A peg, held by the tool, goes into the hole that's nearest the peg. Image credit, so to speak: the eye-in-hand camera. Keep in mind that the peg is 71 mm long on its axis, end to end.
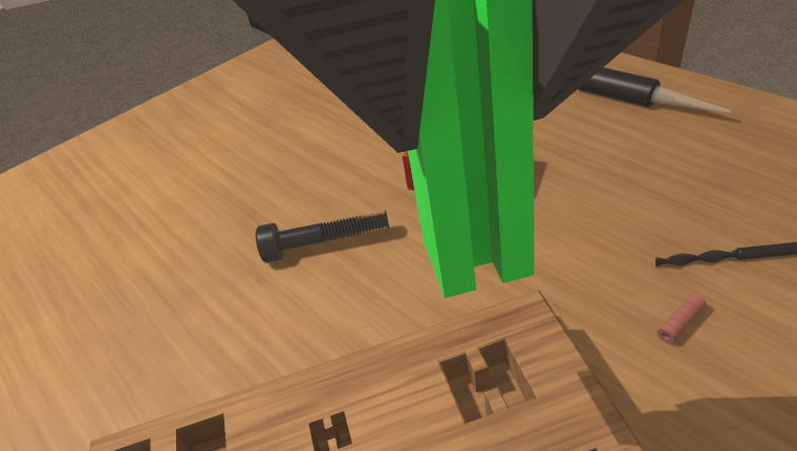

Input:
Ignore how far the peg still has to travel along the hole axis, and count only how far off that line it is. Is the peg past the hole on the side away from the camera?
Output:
No

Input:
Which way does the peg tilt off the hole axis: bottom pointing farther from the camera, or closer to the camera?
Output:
closer

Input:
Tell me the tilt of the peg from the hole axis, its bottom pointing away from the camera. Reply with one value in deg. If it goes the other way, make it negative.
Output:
-5

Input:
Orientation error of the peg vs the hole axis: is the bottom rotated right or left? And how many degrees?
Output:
1 degree right

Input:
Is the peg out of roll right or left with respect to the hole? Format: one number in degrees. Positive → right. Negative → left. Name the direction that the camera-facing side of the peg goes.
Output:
-5

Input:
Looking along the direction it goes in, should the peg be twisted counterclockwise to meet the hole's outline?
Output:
Yes.
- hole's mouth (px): (486, 378)
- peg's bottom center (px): (475, 257)
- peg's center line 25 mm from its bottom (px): (468, 177)
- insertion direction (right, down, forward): [0.14, 0.70, 0.70]
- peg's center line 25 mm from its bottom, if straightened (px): (470, 182)
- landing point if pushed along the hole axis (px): (484, 381)
